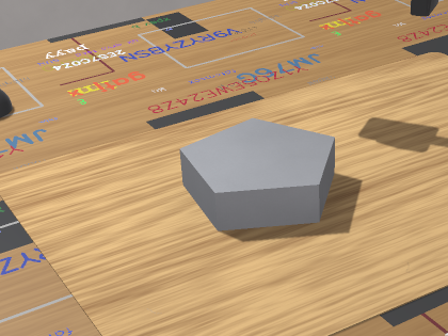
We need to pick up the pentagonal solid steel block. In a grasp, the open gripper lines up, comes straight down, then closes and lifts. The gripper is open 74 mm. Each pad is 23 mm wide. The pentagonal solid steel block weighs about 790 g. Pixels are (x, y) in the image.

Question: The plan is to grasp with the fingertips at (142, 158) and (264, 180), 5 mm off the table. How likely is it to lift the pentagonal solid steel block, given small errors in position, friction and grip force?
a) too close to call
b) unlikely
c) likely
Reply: b
